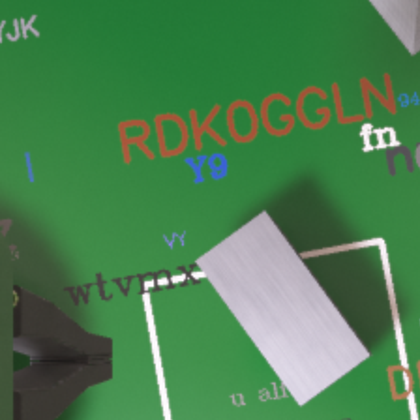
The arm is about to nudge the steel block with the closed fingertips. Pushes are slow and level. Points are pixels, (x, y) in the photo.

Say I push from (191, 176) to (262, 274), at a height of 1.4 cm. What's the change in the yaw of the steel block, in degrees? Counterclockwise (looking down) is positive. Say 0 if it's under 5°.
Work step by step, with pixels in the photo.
In the photo, it goes mostly down.
The center of mass is at (287, 309).
The push's line passes through the center of mass.
Pushing down, through the center of mass, slides it with almost no turn.
Answer: 0
